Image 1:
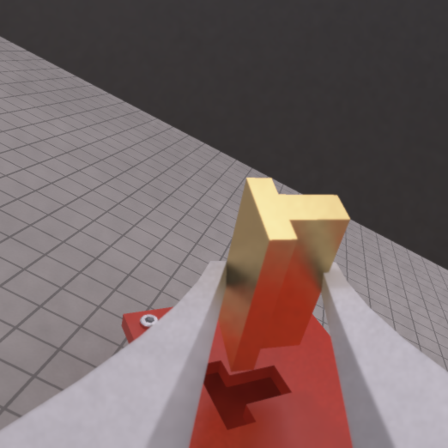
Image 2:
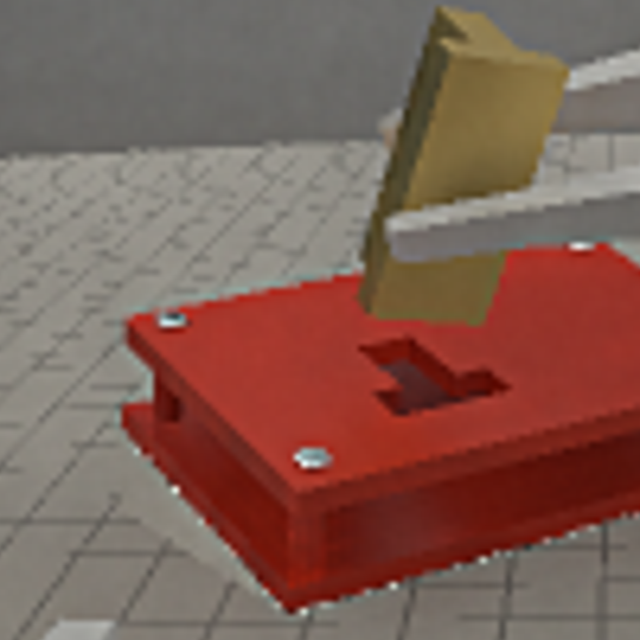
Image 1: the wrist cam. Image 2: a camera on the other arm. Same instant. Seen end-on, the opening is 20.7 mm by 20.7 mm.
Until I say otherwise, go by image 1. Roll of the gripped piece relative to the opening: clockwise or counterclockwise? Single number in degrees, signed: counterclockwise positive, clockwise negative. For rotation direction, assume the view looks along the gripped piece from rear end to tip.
-11
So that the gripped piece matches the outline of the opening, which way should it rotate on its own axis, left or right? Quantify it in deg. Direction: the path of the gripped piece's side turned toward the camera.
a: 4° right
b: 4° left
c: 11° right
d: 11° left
c
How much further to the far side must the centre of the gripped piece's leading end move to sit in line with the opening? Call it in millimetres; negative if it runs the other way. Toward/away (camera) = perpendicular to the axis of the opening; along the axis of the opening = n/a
-4
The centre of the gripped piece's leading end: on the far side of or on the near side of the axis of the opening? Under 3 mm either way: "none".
far side
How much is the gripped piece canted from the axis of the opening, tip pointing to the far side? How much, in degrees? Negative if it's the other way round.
11
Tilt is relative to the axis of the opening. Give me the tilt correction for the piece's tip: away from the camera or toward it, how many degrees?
Toward the camera, 11°
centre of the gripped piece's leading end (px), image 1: (259, 335)
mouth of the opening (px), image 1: (247, 387)
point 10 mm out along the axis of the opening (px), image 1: (256, 357)
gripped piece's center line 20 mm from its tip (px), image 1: (278, 279)
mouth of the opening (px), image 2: (419, 371)
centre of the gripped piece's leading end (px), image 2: (403, 289)
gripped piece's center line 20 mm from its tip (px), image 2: (442, 169)
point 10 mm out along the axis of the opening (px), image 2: (425, 313)
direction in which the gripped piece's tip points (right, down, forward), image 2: [-0.28, 0.82, 0.49]
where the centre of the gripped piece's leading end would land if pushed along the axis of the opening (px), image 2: (395, 370)
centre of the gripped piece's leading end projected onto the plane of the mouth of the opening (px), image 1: (248, 376)
